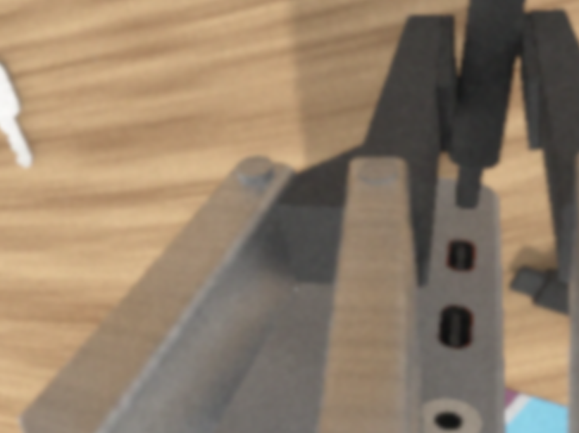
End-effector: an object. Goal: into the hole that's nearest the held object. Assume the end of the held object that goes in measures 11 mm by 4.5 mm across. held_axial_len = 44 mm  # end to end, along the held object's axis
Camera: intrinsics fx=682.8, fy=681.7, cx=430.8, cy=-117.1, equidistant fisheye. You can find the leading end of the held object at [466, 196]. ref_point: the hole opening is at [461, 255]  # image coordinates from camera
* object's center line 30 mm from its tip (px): [488, 53]
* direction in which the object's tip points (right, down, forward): [-0.12, 0.99, 0.04]
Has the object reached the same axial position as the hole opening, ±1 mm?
no
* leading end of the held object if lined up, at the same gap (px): [470, 198]
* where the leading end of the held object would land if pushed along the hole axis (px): [457, 252]
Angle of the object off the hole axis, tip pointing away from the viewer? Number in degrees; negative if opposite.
-0.9
